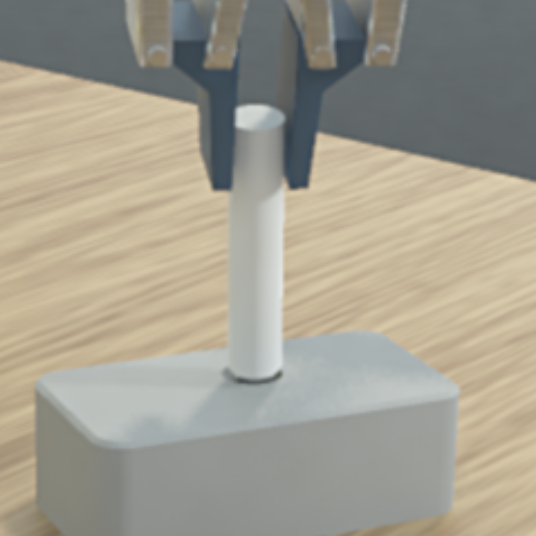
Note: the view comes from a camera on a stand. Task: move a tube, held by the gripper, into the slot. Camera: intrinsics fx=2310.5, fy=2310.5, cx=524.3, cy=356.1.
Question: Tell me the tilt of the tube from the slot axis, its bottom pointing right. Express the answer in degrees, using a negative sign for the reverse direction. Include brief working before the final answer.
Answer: Bottom at (254, 367)
50 mm back along its center line: (255, 199)
If it were straight, that would be at (258, 185)
The difference has a component of 2.5 px left
At about 3.95 px/mm, that's 2.5 / 3.95 = 0.6 mm
Its top leans asin(0.6 / 50) = 1° that way, so its bottom points right
Answer: +1
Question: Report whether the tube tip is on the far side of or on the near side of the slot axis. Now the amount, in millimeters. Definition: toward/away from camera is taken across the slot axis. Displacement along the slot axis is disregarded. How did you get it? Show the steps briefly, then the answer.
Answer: Bottom at (254, 367), slot at (252, 373)
Gap along the axis ≈ 3.7 mm
Pushed straight in, it lands at (253, 380)
Its miss has a component of 7.1 px to the near side
Scale that way ≈ 1.34 px/mm
Offset = 7.1 / 1.34 = 5.3 mm
Answer: near side, 5.3 mm
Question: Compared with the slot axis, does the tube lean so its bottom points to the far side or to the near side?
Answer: far side
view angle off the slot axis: 69°
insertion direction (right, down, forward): [-0.06, 0.94, 0.34]
